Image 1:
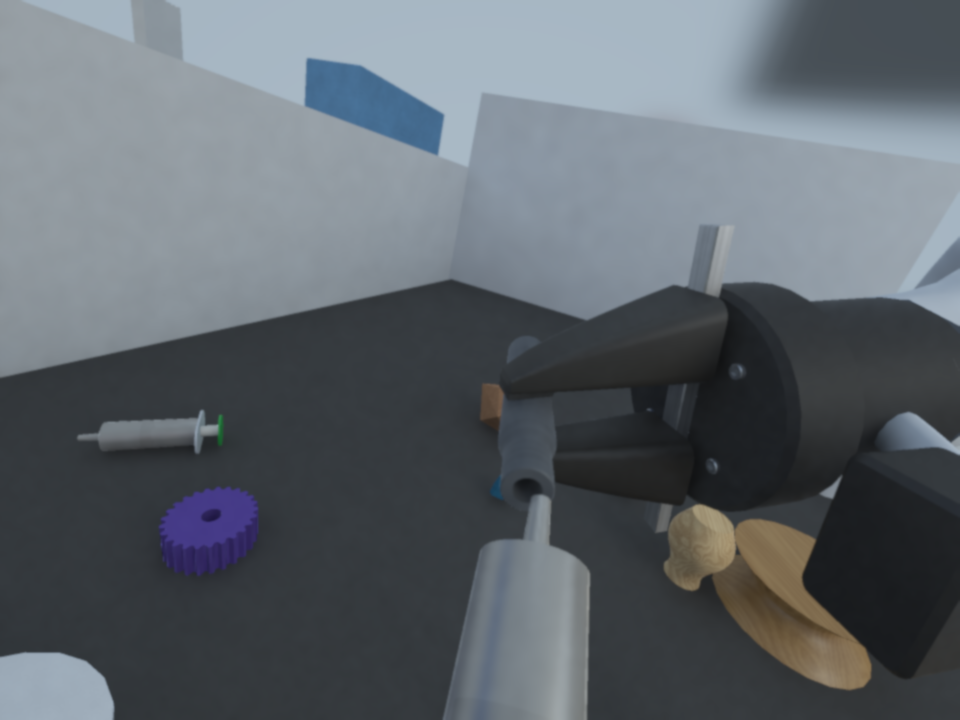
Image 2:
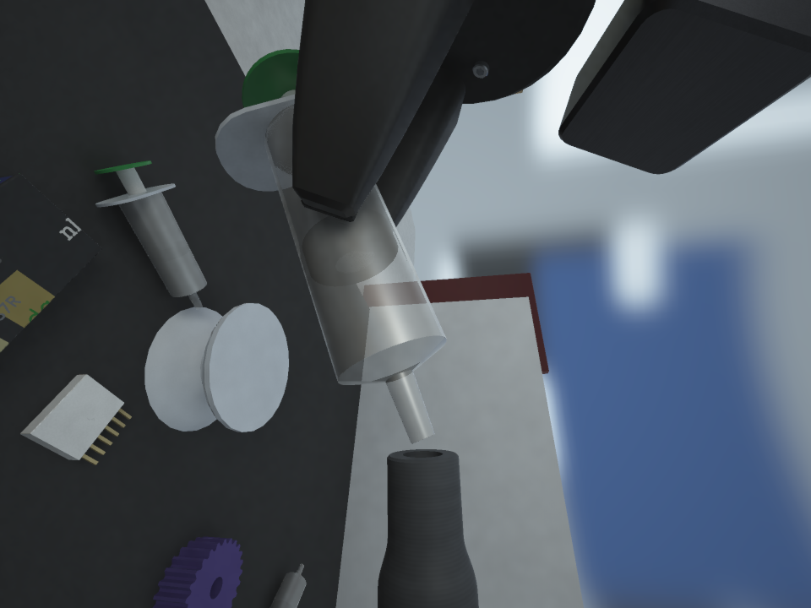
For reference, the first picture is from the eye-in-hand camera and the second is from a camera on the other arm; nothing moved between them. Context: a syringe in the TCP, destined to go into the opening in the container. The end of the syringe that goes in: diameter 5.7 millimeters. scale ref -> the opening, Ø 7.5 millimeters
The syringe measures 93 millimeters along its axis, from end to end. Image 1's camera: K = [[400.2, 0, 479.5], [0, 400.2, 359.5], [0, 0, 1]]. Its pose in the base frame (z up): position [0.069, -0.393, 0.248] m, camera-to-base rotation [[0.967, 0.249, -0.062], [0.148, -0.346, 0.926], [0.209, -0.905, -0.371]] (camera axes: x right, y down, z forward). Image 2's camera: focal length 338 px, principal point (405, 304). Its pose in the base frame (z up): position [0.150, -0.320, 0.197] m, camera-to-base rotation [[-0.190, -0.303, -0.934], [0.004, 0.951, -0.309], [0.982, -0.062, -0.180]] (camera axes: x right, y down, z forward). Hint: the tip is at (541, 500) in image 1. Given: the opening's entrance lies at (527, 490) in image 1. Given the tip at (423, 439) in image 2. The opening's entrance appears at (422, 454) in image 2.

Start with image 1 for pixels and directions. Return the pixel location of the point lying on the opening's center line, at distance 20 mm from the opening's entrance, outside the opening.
(527, 559)

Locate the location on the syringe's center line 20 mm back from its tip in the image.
(529, 592)

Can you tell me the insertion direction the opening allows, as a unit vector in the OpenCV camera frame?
[0.11, -0.37, 0.92]

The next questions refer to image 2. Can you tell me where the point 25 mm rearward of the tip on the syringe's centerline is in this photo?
(376, 317)

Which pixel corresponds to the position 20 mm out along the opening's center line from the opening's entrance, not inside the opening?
(418, 346)

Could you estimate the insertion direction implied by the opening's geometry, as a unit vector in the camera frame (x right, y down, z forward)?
[0.02, 0.96, -0.27]

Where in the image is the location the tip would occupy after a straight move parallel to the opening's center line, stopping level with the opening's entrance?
(423, 457)

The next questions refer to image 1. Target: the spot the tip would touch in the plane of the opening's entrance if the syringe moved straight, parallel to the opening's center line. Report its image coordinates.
(540, 491)

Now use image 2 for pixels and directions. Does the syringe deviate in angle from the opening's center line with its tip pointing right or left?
right

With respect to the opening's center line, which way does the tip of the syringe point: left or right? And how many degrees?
20° right

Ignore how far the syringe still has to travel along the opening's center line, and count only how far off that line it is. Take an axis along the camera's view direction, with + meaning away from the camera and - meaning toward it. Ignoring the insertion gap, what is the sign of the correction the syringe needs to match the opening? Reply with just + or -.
+

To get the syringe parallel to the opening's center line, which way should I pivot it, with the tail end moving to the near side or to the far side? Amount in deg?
6° to the near side

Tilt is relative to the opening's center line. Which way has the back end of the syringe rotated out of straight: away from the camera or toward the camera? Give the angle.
Away from the camera, 6°
